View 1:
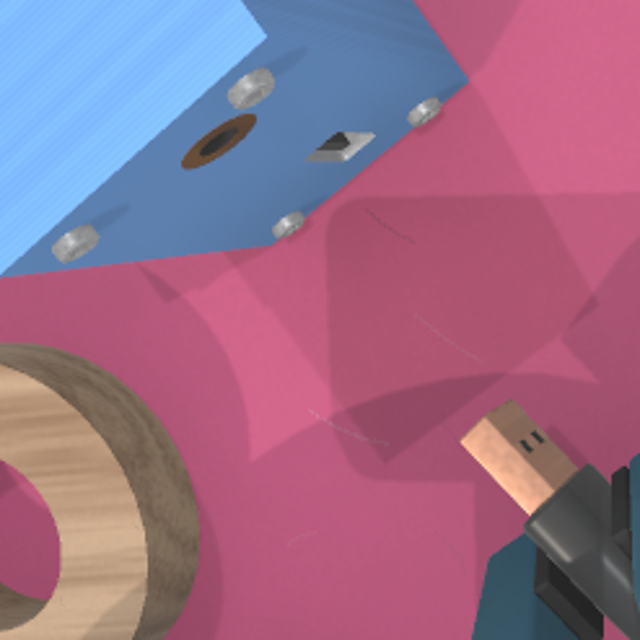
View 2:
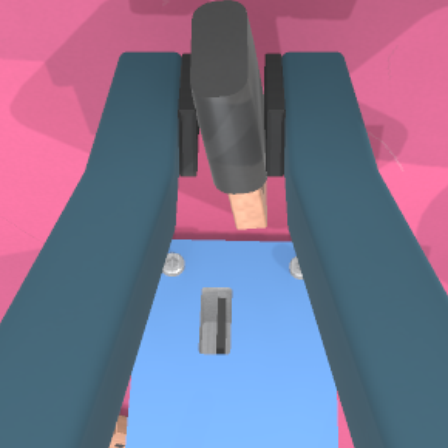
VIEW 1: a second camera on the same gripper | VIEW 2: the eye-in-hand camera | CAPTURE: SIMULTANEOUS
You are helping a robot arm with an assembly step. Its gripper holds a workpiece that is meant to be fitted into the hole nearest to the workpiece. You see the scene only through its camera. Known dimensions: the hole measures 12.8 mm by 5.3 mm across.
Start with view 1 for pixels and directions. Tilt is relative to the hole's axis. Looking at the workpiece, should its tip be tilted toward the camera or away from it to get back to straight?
toward
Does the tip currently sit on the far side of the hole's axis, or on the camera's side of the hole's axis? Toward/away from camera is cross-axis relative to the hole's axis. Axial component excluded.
far side
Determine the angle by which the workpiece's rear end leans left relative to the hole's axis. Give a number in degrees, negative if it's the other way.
-8
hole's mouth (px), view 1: (341, 147)
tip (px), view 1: (485, 418)
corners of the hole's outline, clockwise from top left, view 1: (302, 161), (337, 131), (377, 134), (344, 162)
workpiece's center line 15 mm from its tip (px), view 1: (573, 511)
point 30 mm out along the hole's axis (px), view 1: (497, 364)
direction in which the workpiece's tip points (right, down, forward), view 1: [-0.69, -0.73, -0.06]
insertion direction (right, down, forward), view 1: [-0.58, -0.81, -0.10]
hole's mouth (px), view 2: (215, 320)
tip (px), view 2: (251, 195)
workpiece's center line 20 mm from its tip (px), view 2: (232, 110)
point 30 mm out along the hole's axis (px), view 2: (213, 218)
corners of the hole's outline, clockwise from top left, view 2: (201, 286), (232, 287), (230, 354), (198, 354)
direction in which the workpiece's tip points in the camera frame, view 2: [0.14, 0.63, 0.77]
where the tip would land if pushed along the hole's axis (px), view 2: (248, 313)
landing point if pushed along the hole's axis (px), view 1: (310, 177)
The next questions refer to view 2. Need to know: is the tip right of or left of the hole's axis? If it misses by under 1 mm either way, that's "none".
right
